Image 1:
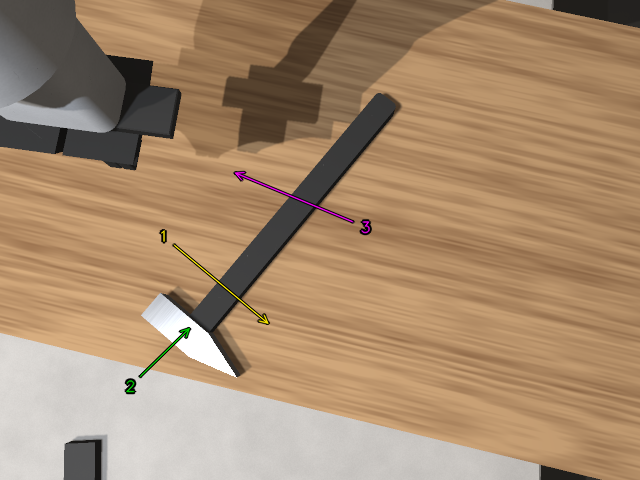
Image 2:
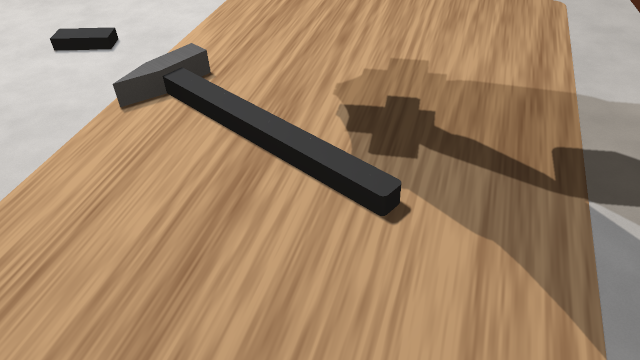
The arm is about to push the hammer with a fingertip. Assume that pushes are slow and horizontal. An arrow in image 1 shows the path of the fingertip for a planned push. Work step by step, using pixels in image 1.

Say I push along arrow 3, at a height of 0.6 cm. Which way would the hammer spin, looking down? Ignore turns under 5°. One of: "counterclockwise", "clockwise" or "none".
Center of mass: [205, 313]
Path: [352, 221] to [235, 173]
Looking along the push, its line passes 10.3 cm right of the center of mass.
Pushing on the right turns it counterclockwise.
Answer: counterclockwise
